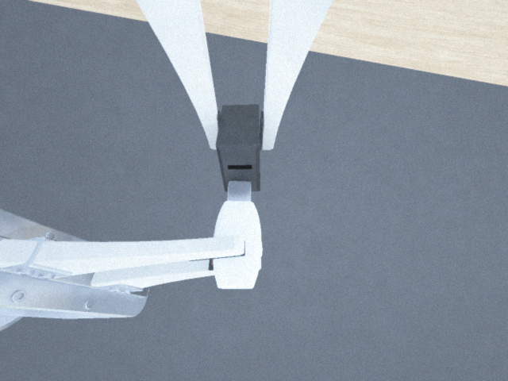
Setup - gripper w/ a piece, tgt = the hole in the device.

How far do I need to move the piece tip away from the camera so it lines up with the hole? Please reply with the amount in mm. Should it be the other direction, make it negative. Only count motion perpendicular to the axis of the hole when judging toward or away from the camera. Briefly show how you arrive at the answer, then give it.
Tip at (239, 182), hole at (239, 167)
Gap along the axis ≈ 0.8 mm
Pushed straight in, it lands at (239, 181)
Its miss has a component of 14.2 px away from the camera
Scale that way ≈ 1.38 px/mm
Offset = 14.2 / 1.38 = 10.3 mm
=> -10.3
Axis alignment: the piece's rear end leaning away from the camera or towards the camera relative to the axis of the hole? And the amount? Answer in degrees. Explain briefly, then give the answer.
If it were straight, the piece would be seen about 48° from end-on
It's seen about 55° from end-on
Its rear end leans 55 - 48 = 7° away from the camera, so its tip points towards the camera
=> away, 7 degrees
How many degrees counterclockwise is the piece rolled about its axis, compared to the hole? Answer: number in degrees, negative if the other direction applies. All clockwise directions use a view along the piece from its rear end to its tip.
-6
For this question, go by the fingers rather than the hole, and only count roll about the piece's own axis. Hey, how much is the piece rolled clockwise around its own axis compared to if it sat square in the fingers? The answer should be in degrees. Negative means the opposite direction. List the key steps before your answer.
Across its tip, its midline runs from (229, 182) to (250, 183)
Square in the fingers, that would run from (230, 184) to (250, 180)
So it's rolled about 22° clockwise
=> +22
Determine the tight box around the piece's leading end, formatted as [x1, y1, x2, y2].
[229, 180, 250, 184]
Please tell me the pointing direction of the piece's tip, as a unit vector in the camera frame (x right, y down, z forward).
[0.00, -0.84, 0.55]
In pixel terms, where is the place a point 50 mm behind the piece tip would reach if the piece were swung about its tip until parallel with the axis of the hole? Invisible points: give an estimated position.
(234, 282)
